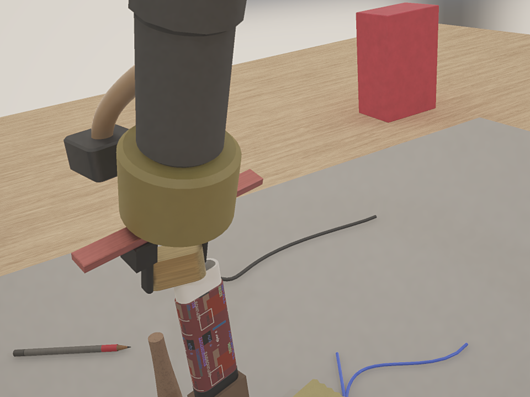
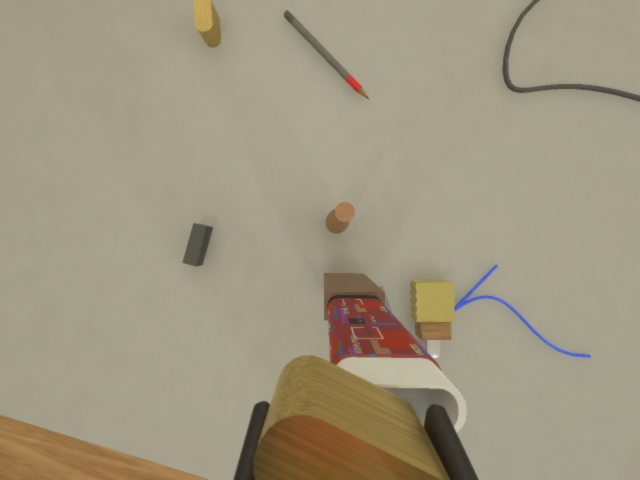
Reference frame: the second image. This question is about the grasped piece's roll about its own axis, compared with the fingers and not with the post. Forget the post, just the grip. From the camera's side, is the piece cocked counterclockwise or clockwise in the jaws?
clockwise

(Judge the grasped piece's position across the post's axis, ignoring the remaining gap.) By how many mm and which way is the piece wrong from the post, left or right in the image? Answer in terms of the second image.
14 mm left

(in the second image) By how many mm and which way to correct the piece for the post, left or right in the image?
14 mm right

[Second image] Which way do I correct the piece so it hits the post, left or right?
right

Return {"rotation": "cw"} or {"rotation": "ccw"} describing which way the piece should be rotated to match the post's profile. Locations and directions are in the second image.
{"rotation": "ccw"}

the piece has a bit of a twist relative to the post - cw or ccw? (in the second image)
cw

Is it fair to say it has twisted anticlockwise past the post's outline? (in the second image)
No

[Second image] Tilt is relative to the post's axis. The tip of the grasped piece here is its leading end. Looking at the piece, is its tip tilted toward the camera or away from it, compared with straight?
toward

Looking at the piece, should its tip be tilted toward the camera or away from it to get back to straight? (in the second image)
away

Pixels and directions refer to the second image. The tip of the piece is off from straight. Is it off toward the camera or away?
toward

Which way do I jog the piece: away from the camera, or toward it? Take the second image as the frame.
away

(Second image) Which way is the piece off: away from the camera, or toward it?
toward
